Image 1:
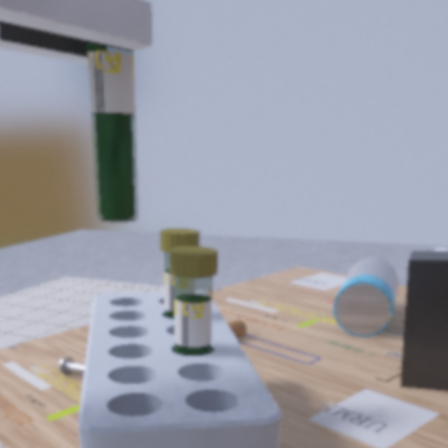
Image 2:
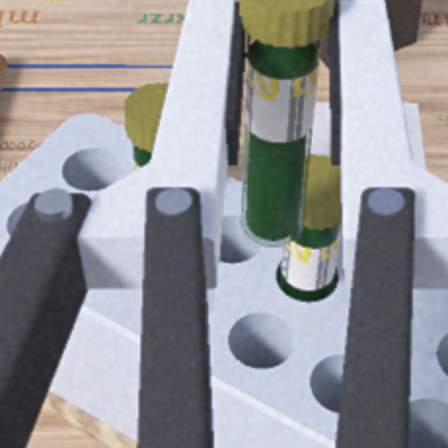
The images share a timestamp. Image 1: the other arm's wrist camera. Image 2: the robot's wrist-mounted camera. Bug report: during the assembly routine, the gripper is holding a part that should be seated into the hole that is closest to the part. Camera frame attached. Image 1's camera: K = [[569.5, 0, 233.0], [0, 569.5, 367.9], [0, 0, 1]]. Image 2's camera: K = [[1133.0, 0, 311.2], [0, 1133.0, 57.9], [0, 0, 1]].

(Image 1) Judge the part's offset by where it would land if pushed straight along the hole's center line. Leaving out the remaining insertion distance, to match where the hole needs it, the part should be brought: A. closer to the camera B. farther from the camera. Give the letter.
B
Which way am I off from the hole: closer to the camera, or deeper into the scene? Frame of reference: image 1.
Closer to the camera.
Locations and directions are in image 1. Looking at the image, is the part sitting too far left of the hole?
Yes
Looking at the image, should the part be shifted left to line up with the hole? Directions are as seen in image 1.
No
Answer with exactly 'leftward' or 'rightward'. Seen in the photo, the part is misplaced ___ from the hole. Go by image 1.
leftward
